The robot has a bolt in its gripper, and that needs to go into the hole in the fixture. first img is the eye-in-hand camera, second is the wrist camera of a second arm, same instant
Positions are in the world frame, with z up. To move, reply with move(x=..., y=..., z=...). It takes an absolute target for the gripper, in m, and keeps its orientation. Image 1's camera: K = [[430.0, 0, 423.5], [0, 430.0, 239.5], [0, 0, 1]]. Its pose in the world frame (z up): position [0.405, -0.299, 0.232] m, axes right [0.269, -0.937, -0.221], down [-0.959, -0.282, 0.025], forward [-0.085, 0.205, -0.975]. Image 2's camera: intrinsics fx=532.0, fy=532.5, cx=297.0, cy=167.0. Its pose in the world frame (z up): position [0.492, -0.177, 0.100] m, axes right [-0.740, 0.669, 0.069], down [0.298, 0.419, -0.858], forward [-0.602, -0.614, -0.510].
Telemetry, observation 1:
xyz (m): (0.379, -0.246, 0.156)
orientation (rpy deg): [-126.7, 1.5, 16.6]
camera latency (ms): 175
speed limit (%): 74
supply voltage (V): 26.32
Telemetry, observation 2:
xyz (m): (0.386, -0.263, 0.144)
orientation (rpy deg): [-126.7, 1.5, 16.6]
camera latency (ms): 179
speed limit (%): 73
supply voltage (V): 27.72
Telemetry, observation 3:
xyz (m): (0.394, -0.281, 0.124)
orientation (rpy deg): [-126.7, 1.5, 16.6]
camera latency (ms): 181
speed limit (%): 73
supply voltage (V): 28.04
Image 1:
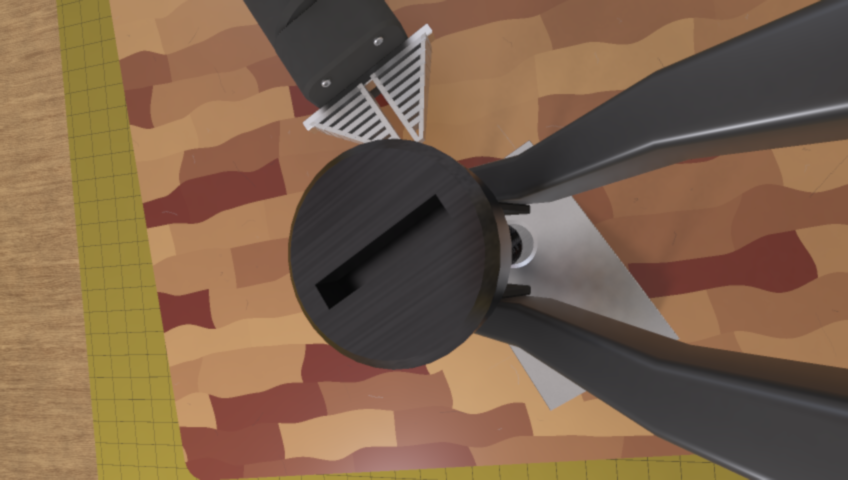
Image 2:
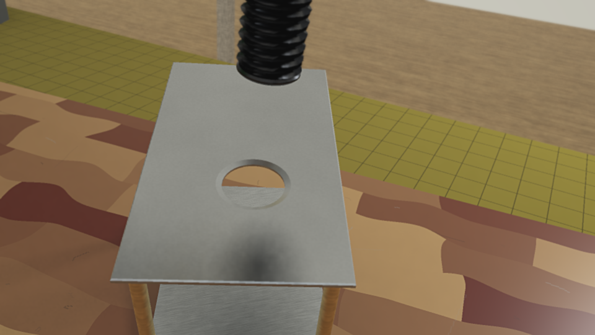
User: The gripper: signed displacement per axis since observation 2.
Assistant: (0.008, -0.018, -0.020)
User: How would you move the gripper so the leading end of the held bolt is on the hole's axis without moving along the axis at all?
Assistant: move(x=0.399, y=-0.280, z=0.123)
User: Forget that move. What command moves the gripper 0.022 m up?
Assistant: move(x=0.394, y=-0.281, z=0.146)
